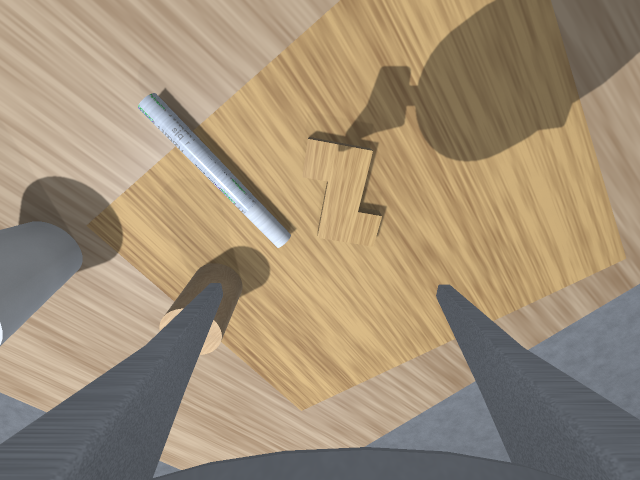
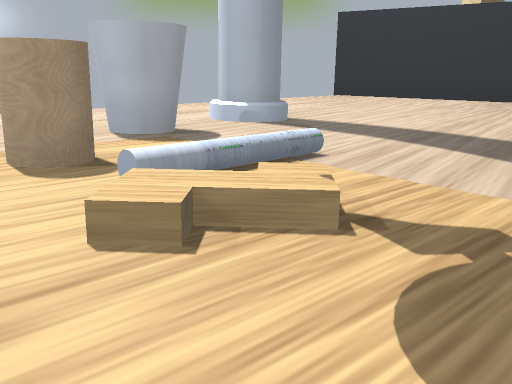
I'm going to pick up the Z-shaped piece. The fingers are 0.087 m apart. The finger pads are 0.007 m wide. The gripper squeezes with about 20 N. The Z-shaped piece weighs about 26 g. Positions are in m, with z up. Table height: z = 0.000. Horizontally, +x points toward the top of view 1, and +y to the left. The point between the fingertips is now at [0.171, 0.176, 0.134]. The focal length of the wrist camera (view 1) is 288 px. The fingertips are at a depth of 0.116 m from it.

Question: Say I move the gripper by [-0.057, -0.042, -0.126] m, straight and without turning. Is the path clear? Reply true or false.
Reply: true
